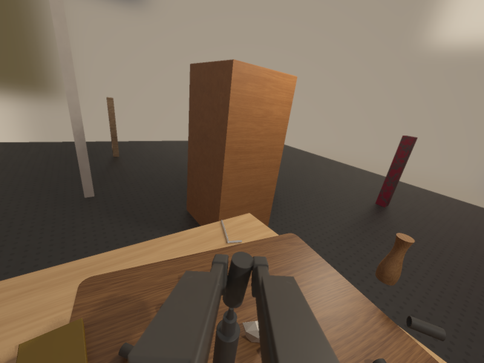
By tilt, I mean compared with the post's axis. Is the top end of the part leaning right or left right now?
Right
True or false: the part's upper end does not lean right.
false
